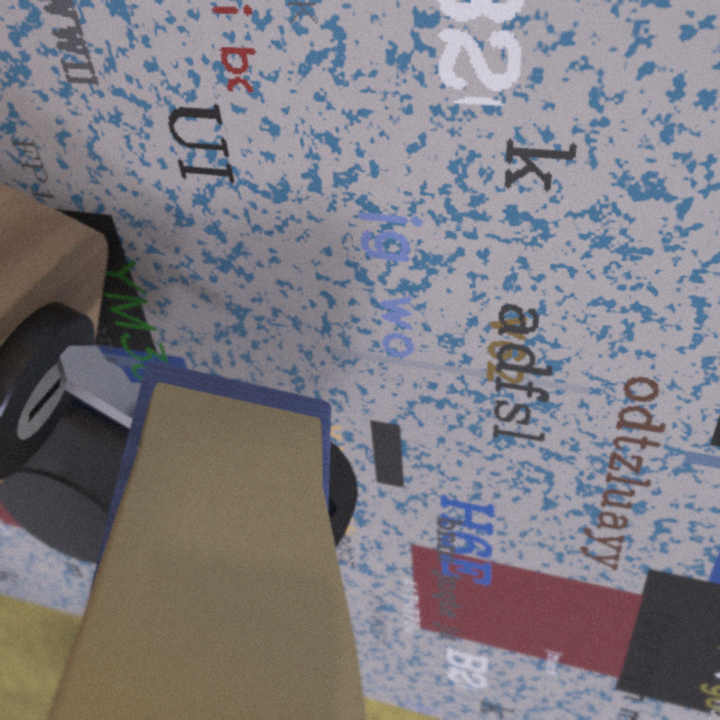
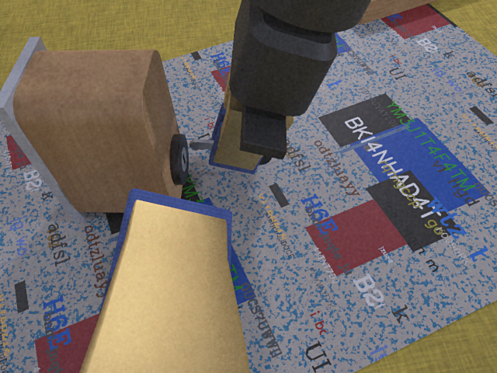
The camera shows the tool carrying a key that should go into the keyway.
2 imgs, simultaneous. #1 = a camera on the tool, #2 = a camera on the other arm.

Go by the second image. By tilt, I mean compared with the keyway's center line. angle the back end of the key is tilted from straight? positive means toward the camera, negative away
+5°
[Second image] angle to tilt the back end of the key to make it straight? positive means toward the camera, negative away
-5°
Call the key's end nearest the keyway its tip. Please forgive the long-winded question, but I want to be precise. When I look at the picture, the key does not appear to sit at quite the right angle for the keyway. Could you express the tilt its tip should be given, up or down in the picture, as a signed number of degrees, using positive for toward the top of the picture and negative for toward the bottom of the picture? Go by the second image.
-5°
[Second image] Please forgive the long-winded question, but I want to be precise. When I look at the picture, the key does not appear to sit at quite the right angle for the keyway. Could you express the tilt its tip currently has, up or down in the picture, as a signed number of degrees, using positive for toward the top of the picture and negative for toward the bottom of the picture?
+5°
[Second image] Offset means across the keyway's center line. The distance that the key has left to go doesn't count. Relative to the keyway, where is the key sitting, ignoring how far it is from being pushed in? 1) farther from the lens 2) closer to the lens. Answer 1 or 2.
1
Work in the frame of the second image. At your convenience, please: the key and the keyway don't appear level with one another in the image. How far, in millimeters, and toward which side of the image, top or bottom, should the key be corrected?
Toward the bottom, 8.5 mm
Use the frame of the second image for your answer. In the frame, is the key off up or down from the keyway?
up
